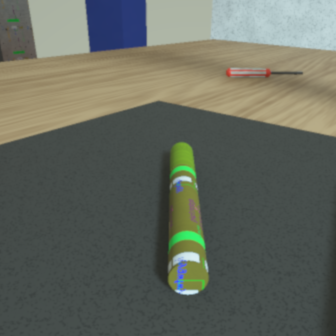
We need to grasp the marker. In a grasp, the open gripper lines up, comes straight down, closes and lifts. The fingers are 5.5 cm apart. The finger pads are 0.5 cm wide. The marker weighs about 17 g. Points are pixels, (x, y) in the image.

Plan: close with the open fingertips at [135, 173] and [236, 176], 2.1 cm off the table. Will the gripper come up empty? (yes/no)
yes
